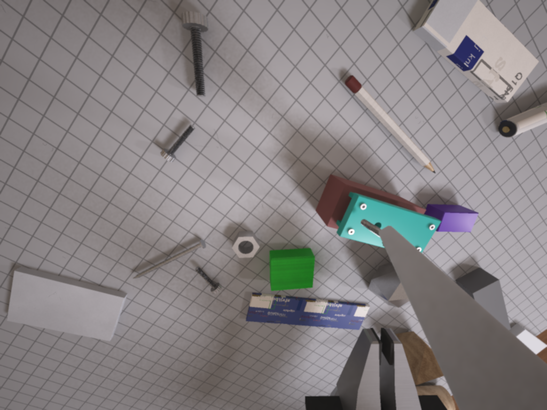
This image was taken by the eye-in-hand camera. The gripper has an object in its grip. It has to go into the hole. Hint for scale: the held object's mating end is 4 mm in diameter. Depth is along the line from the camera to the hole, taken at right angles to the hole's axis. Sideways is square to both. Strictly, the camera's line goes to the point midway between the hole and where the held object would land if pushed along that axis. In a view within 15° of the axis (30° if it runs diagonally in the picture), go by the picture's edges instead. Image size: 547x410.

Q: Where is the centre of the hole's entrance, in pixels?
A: x=377, y=226
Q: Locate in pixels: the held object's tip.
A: x=363, y=221
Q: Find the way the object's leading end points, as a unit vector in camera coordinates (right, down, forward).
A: [-0.18, -0.29, 0.94]
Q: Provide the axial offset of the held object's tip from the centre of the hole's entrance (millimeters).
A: 6 mm
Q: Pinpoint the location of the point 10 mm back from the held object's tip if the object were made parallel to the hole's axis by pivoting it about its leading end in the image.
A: x=371, y=229
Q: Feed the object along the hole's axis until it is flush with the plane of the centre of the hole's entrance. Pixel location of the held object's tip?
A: x=358, y=217
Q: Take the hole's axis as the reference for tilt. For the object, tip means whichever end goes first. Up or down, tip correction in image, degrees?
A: Up 5°
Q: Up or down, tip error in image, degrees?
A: Down 5°
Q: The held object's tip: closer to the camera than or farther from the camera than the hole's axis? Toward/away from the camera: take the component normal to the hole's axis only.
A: closer
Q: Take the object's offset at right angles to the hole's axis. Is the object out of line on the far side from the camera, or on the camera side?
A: On the camera side, 15 mm.
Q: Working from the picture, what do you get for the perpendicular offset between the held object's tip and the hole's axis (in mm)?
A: 15 mm
